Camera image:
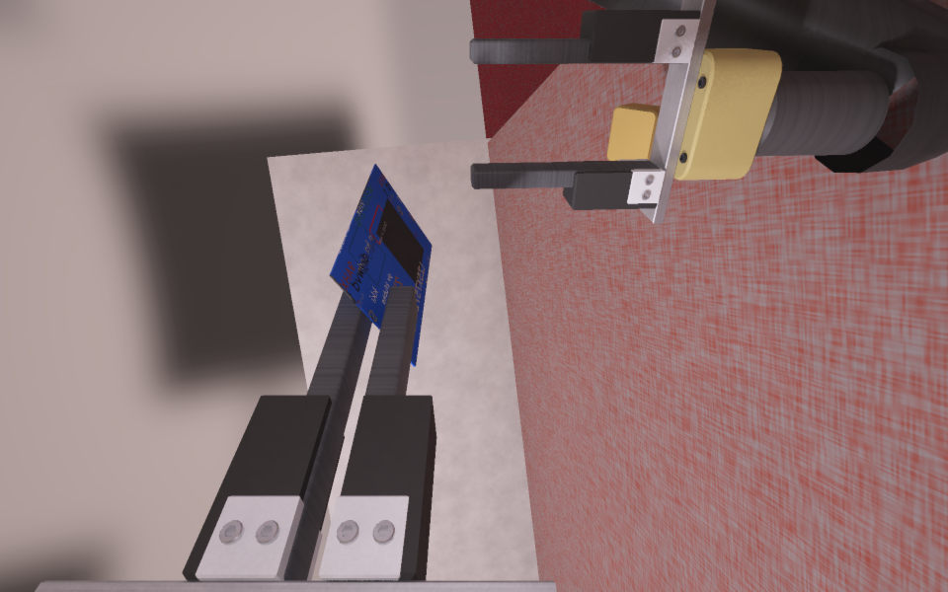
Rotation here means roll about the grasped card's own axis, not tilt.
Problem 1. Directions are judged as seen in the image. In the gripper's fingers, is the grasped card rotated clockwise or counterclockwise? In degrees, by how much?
26 degrees counterclockwise
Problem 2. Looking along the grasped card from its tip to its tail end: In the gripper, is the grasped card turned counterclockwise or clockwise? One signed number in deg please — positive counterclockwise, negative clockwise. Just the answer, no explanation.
-26
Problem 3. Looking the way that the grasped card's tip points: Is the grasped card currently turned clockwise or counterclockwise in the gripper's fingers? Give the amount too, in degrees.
26 degrees counterclockwise
